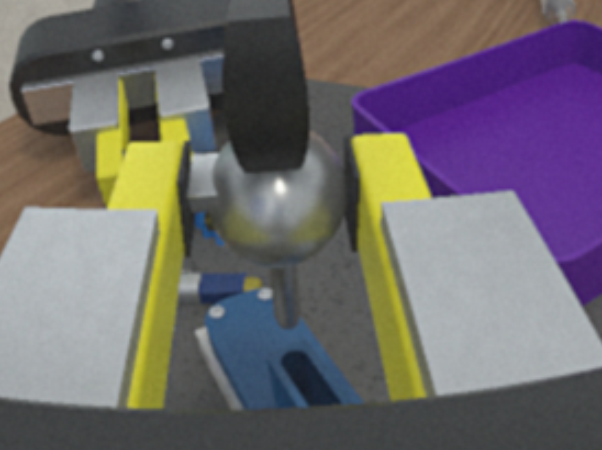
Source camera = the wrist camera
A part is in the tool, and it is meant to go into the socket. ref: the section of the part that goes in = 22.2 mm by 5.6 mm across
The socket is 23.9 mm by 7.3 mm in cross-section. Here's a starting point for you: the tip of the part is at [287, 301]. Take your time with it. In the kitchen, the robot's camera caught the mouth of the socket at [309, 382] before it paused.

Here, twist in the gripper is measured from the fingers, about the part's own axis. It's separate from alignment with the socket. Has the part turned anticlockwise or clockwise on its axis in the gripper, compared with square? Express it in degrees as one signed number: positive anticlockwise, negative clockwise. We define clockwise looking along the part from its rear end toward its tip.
0
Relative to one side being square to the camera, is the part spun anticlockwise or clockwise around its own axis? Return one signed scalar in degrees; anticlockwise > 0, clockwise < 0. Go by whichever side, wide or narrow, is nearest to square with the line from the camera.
-1
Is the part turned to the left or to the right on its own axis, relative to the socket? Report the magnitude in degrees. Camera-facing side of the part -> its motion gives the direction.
23° left
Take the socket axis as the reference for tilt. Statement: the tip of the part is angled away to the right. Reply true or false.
false
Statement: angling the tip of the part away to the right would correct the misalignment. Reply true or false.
true
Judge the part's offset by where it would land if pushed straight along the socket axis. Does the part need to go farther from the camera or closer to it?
Closer to the camera, by 3 mm.
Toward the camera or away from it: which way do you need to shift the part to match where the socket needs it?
Toward
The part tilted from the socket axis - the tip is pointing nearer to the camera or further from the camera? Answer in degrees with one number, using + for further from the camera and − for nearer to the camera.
1
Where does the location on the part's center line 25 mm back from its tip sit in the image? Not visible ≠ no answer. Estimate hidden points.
[278, 215]
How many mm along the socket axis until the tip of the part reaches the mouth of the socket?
27 mm
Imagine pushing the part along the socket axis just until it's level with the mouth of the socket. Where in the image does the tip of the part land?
[298, 375]
